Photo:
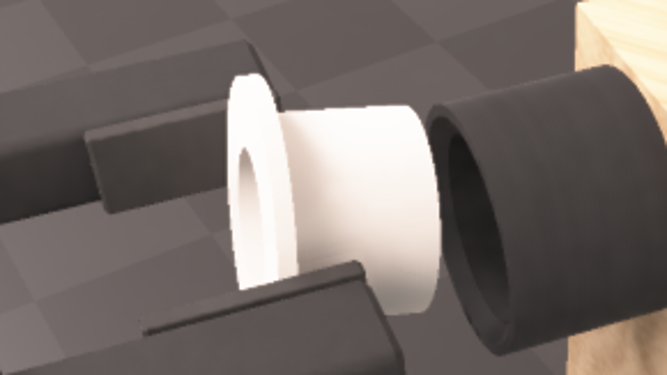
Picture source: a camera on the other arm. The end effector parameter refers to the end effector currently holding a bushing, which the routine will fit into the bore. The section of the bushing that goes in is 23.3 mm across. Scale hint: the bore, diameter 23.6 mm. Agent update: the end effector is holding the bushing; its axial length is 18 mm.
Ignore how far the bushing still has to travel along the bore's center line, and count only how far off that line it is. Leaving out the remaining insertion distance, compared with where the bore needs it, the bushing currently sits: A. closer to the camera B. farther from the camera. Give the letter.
A
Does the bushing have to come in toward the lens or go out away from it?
out
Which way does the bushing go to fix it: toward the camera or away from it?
Away from the camera, 4.2 mm.
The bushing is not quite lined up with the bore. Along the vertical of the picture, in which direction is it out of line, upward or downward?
Upward
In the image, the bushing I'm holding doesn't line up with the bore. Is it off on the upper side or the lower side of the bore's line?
upper
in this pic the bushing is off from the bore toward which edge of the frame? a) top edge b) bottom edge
a
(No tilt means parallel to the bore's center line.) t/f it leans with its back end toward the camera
true
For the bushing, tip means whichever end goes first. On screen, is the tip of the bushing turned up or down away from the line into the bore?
down
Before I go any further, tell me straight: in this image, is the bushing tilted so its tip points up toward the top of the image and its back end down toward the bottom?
No
